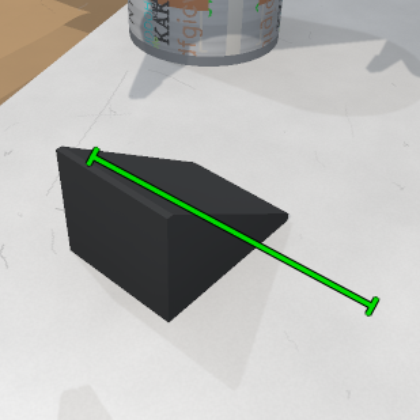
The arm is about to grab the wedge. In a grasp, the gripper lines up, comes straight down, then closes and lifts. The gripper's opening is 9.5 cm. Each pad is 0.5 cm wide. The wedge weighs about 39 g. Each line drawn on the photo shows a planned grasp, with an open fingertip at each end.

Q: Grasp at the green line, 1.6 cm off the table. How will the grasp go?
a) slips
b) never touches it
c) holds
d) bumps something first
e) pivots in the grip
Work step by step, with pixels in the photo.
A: Open fingertips: (92, 156) and (372, 306)
Way in: clear.
The fingers overlap it by 0.9 cm from their tips.
Width at the pads: 3.9 cm
Once gripped, the pads press on it about 5° from head-on.
Weight: about 39 g
Center of mass: (165, 216), 0.4 cm horizontally from the middle of where it's gripped
The pads can hold that.
Answer: c
